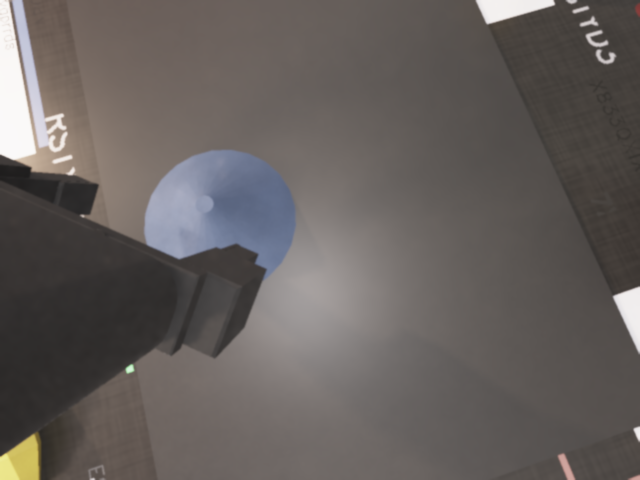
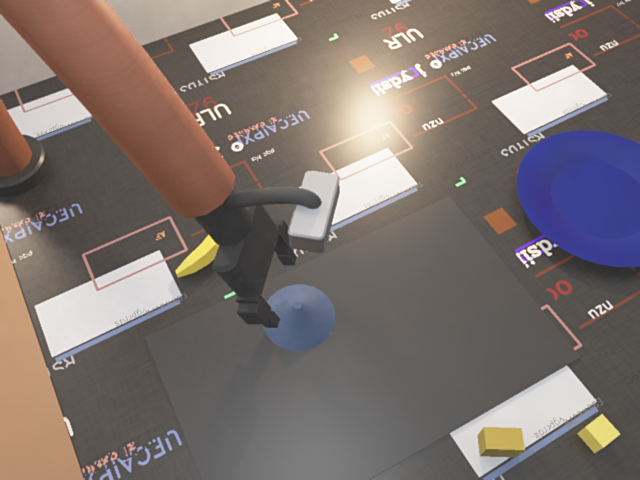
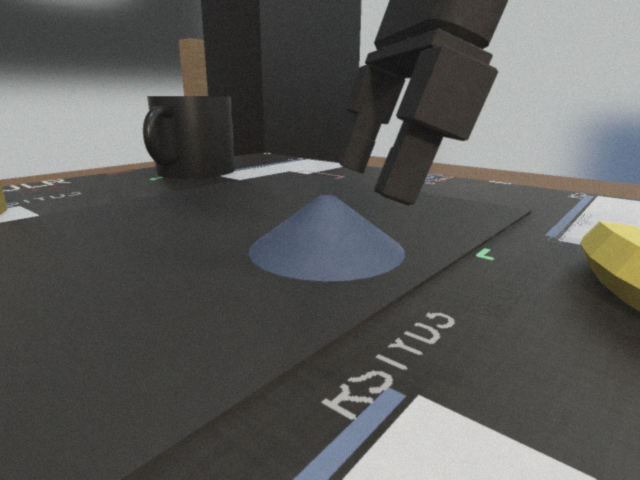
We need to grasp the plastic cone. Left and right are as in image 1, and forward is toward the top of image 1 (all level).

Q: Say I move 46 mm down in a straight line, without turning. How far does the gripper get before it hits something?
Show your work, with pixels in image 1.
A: Path of the gripper's tip: (161, 228) to (196, 248)
Height above the table: 38 mm to -9 mm
After 31 mm, a finger hits the plastic cone at (250, 257).
Answer: About 31 mm
